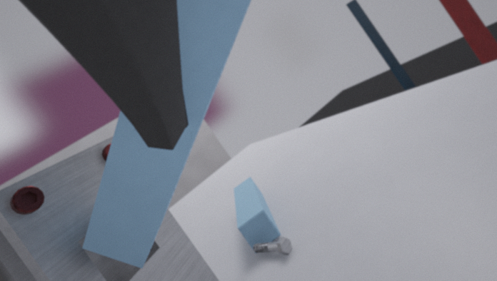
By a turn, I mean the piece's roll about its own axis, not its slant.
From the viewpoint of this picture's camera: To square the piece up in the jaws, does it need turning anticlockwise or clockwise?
clockwise
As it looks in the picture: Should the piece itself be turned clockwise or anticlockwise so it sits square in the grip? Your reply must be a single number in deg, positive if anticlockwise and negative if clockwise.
-2
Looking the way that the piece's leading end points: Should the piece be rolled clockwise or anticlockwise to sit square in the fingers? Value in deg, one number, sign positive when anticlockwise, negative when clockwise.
-2
